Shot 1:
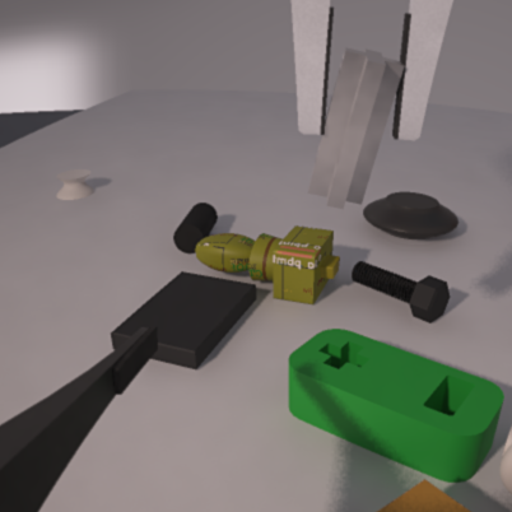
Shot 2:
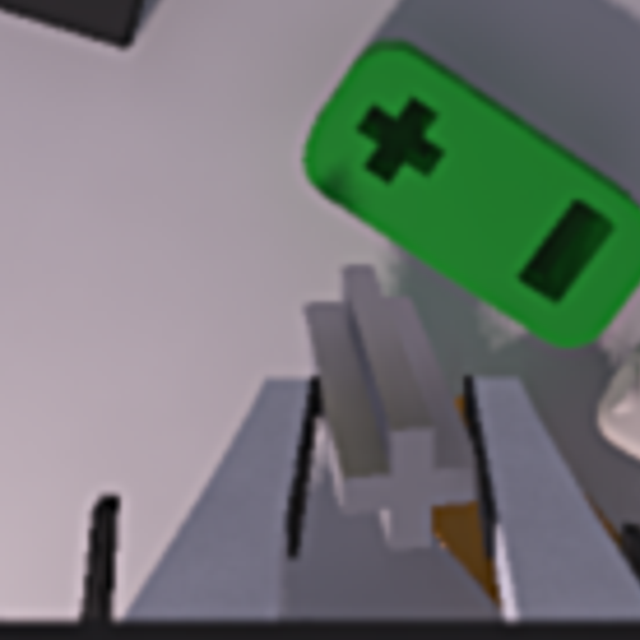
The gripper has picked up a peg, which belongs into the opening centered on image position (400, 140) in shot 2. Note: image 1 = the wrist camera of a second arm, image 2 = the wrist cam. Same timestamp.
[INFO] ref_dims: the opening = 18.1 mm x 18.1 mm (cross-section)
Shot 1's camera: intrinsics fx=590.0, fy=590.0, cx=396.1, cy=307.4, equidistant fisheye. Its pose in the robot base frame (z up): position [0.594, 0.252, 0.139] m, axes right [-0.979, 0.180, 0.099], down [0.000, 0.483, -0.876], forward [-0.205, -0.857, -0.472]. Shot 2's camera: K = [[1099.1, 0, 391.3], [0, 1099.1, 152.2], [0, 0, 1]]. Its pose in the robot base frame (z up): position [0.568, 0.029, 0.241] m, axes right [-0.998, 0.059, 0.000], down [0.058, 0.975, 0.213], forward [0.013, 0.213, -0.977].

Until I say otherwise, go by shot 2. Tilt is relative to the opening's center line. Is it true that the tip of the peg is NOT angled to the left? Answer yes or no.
no

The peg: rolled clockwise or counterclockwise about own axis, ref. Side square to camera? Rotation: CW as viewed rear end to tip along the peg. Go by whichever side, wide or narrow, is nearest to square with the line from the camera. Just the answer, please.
clockwise

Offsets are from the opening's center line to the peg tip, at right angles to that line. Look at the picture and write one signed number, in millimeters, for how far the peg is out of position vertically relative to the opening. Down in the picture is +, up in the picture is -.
+13 mm

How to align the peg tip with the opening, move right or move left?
right

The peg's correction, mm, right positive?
7 mm

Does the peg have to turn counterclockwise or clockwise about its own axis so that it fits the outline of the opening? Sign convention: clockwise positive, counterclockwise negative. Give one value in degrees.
34

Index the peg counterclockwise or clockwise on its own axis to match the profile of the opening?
clockwise

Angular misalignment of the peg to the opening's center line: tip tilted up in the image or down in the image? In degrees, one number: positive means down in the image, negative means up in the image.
-7
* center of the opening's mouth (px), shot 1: (344, 354)
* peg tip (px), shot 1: (334, 195)
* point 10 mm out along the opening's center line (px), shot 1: (345, 331)
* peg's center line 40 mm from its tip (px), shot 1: (371, 66)
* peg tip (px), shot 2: (356, 313)
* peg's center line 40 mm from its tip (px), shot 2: (406, 474)
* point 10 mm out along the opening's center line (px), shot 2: (400, 151)
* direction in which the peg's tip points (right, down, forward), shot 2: [-0.18, -0.33, 0.93]
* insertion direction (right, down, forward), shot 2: [0.00, -0.21, 0.98]
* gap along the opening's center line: 64 mm
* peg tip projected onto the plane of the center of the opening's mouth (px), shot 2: (365, 203)
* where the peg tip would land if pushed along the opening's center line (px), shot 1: (325, 375)

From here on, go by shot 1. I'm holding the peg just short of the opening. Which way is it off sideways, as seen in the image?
Left.

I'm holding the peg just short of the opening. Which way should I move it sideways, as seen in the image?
Right.

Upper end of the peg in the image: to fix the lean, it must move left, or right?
left
